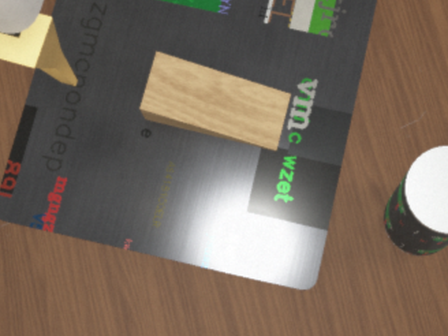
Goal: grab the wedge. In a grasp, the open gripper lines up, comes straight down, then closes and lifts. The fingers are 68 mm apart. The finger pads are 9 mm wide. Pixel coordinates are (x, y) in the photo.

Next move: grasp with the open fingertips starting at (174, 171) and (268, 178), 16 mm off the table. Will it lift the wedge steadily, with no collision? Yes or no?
No
